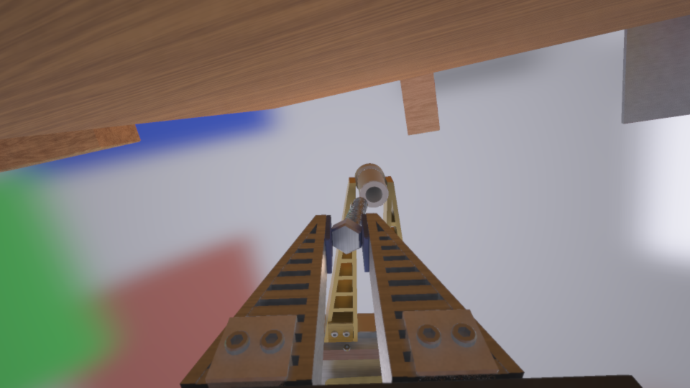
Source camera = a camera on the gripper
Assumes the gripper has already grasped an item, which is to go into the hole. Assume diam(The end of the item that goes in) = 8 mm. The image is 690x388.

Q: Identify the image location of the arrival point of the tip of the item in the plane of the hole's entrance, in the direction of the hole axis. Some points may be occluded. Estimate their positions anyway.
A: (359, 195)
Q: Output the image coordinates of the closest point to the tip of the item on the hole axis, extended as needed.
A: (376, 202)
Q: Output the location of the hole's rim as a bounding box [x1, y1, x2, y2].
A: [365, 186, 382, 202]
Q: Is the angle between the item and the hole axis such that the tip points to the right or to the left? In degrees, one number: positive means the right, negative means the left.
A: 12
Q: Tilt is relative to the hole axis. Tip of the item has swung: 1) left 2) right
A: 2
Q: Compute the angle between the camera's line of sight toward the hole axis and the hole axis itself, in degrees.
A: 22
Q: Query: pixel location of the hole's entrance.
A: (374, 194)
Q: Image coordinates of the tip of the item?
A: (360, 203)
